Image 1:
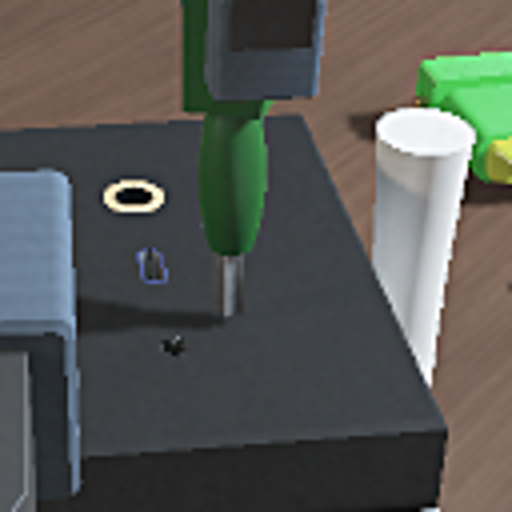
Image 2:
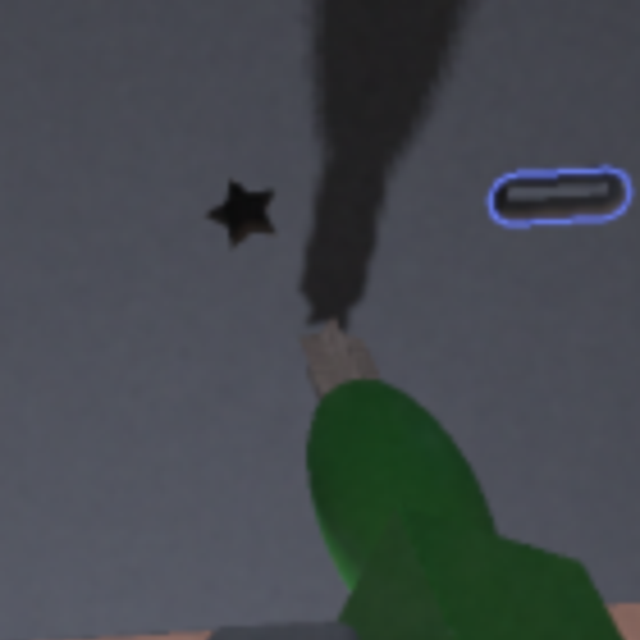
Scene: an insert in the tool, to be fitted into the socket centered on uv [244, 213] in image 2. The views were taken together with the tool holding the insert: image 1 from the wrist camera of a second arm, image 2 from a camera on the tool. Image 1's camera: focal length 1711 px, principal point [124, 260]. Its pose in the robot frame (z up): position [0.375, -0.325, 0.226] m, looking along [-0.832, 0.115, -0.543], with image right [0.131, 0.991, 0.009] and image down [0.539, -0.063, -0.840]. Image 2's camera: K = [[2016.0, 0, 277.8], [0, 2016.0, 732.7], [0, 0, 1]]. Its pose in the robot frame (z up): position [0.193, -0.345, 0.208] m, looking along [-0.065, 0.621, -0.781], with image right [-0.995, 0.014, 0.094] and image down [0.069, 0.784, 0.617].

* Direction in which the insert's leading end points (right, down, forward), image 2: [-0.18, -0.60, 0.78]
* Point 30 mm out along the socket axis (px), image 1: [179, 159]
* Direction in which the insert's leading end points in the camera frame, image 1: [0.02, 0.88, 0.47]
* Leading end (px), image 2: [328, 346]
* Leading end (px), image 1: [229, 310]
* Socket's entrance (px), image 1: [173, 346]
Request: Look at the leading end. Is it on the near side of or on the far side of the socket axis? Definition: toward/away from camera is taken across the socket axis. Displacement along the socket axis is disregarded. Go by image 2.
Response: Far side
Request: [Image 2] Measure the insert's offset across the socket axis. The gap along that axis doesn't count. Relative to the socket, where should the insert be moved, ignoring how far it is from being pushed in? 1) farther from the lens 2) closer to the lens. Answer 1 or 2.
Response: 2
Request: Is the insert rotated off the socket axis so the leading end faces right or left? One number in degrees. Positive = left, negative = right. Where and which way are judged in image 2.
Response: 5
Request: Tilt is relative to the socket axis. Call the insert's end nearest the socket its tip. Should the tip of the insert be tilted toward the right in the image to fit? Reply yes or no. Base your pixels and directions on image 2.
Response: yes
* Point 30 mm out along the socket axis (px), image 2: [290, 451]
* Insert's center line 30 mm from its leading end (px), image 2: [436, 592]
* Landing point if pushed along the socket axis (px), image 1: [229, 321]
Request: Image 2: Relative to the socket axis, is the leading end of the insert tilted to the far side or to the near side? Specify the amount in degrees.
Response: 0°
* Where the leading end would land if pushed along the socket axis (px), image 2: [325, 334]
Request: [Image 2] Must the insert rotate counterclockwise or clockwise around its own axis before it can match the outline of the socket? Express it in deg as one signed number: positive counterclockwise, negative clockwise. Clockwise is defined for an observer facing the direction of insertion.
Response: 25
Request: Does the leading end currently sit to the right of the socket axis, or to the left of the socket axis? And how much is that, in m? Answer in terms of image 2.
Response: Right, 0.0035 m
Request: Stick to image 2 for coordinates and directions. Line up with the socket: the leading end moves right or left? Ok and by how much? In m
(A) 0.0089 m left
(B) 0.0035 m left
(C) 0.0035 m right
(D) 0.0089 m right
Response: B
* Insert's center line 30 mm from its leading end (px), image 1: [232, 116]
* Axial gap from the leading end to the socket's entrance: 0.0018 m
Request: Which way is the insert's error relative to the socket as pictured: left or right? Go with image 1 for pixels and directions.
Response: Right
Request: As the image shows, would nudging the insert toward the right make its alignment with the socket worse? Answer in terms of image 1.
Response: Yes
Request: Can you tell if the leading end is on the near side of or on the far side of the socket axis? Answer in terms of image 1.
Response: Far side
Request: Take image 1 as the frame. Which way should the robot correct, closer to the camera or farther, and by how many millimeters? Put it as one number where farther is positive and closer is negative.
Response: -6.9 mm
